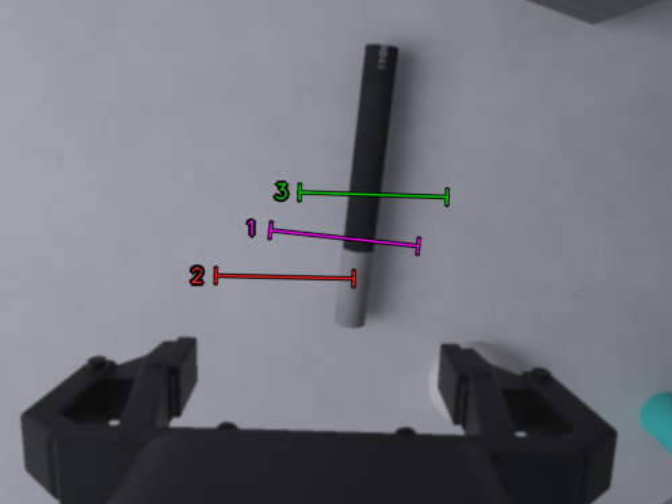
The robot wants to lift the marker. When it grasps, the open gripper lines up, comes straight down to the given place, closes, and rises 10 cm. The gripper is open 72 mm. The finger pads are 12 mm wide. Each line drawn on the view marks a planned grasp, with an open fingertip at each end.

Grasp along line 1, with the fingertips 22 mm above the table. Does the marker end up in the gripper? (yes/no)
no
